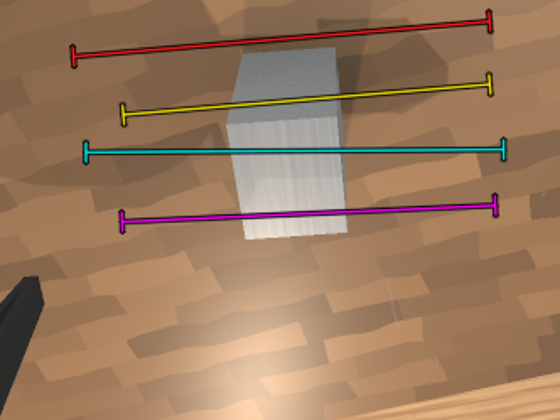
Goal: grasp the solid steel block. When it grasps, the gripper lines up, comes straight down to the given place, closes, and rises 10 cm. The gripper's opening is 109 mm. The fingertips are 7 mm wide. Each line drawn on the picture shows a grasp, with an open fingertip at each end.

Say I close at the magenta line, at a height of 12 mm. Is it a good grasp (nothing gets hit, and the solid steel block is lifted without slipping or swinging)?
No
